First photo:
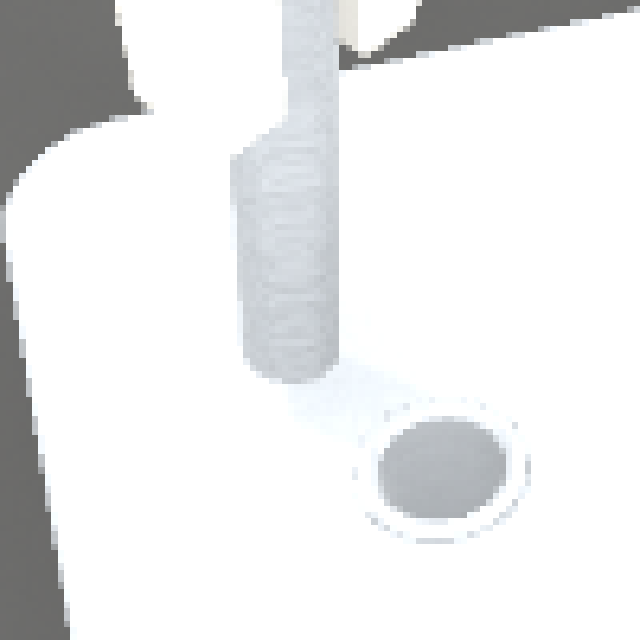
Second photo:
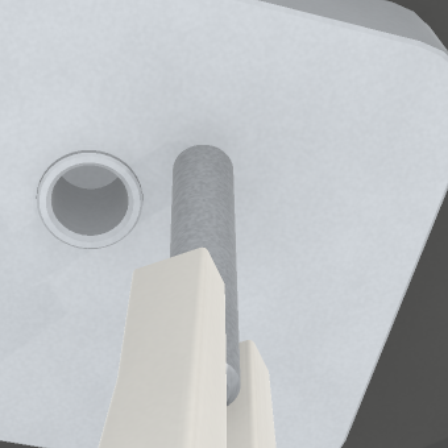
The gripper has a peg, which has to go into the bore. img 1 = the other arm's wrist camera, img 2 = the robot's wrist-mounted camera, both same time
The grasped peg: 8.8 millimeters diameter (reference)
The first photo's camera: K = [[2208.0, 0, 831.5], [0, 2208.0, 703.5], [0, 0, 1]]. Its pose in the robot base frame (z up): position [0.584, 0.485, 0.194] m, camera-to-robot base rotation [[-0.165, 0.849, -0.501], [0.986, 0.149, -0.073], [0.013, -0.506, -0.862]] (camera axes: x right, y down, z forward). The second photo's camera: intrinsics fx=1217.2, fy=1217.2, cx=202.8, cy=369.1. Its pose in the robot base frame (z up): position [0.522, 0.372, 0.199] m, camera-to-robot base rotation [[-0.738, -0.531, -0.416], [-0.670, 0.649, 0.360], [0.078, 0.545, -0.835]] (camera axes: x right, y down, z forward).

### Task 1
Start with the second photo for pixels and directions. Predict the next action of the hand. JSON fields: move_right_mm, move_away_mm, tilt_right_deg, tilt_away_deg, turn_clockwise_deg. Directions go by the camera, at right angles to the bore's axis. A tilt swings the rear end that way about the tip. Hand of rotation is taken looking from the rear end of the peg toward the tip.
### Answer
{"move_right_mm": -17.1, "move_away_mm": 5.2, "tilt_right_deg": 5, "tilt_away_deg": -8, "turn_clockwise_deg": 0}
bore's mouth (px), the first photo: (440, 463)
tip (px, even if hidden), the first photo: (291, 354)
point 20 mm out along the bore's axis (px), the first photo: (406, 317)
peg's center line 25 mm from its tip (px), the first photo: (283, 158)
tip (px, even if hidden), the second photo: (203, 166)
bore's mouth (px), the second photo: (89, 203)
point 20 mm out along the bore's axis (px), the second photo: (90, 266)
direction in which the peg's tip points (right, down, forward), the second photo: [0.00, -0.67, 0.75]
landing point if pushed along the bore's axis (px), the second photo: (202, 160)
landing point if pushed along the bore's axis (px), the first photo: (295, 368)
